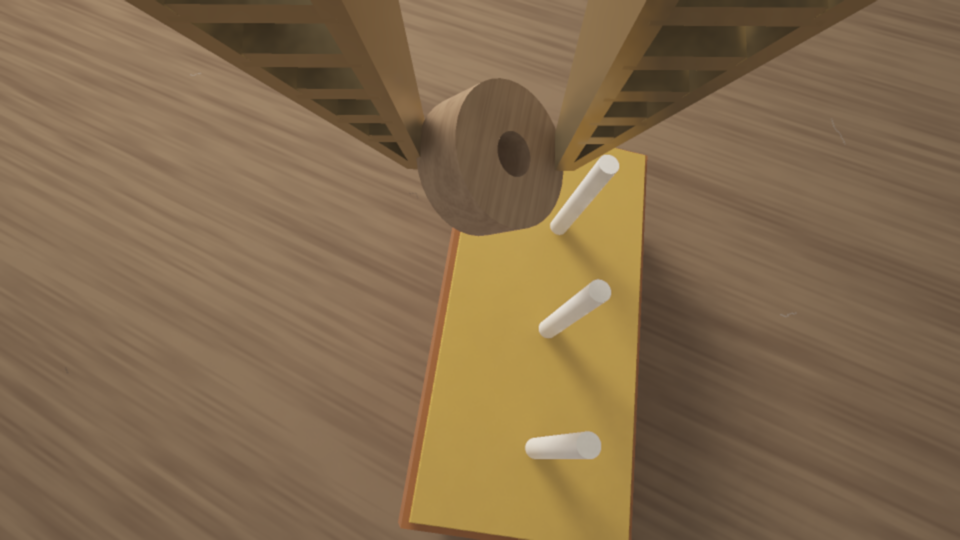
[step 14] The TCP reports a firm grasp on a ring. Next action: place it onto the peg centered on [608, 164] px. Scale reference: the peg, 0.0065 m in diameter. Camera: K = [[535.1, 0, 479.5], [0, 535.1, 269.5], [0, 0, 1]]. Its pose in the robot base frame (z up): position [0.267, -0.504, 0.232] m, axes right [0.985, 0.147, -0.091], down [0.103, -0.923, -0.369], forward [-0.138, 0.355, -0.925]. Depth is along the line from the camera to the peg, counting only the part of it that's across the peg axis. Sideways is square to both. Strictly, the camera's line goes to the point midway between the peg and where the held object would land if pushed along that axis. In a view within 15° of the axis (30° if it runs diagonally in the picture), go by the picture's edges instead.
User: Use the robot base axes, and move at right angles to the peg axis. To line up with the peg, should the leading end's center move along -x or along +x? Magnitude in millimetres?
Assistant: +x, 40.1 mm
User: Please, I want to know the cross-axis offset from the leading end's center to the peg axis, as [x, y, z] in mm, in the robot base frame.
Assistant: [40.1, 22.2, -11.6]
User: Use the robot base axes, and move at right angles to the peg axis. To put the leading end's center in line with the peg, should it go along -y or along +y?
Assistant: +y
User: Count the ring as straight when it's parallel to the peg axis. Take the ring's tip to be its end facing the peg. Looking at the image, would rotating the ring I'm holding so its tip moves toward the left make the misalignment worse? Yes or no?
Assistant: Yes
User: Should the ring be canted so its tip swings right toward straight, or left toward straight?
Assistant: Right
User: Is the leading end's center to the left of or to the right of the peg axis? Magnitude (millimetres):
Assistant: left, 31.2 mm
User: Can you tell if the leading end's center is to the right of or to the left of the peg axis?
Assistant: left
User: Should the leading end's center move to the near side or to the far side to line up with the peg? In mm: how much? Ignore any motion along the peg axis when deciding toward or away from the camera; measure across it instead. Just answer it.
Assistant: far side, 35.5 mm
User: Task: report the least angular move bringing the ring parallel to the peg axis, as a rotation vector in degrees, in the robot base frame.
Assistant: [-6, -32, 2]
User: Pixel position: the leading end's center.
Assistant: (473, 167)
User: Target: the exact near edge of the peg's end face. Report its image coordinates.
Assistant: (604, 172)
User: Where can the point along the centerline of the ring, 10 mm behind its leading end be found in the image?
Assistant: (500, 158)
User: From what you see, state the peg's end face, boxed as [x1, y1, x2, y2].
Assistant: [598, 154, 619, 173]
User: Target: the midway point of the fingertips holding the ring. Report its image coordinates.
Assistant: (490, 152)
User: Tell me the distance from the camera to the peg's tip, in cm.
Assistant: 16.9 cm
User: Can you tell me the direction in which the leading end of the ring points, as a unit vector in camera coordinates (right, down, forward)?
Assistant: [-0.66, 0.07, 0.75]
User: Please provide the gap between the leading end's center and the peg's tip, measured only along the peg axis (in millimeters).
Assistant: 17.1 mm
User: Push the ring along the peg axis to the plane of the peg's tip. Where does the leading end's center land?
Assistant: (462, 198)
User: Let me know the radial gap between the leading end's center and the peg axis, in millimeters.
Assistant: 47.3 mm
